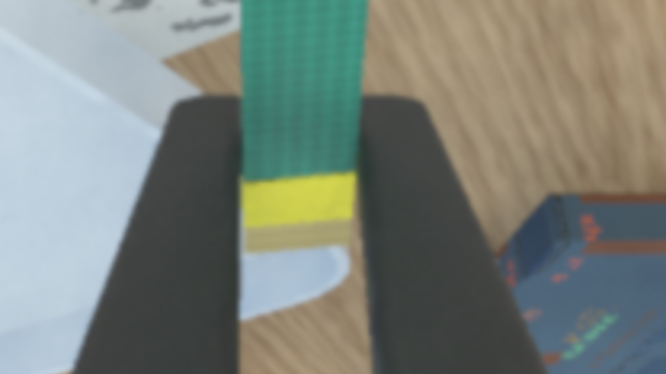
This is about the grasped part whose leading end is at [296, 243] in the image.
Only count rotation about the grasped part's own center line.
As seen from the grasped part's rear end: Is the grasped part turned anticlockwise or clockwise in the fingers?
anticlockwise
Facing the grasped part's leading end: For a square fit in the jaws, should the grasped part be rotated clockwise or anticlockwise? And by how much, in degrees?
anticlockwise, 6.0°
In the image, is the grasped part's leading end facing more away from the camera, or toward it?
away
